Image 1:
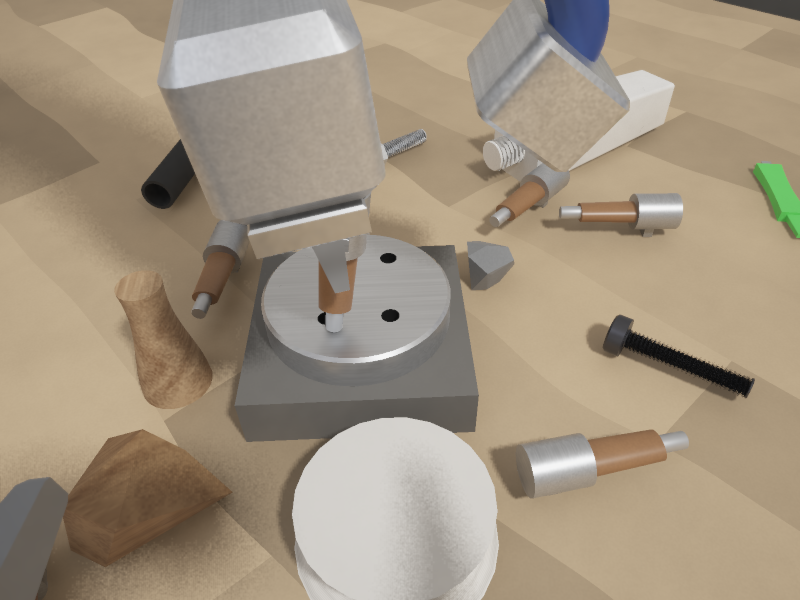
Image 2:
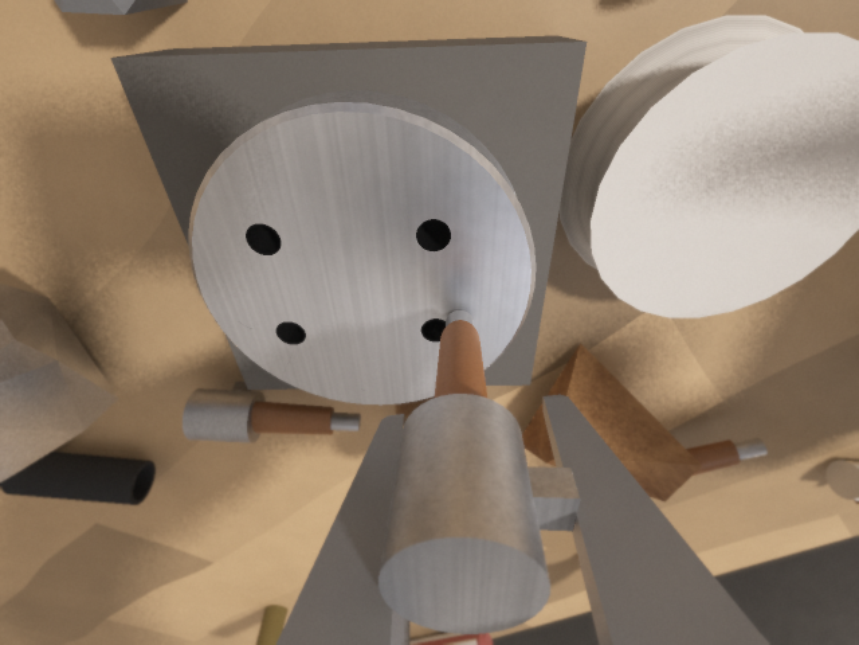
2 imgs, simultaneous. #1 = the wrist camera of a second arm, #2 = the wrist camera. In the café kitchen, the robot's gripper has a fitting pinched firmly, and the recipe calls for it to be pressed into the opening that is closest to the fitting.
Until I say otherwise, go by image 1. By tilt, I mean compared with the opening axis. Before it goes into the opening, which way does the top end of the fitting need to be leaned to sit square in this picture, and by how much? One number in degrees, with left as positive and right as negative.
8°
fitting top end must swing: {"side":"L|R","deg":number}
{"side":"L","deg":8}
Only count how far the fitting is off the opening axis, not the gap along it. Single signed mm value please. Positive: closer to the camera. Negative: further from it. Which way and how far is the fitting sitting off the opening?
5.2
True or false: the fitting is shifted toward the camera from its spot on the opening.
True
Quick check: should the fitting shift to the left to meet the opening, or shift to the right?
It should shift to the left.
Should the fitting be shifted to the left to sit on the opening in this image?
Yes
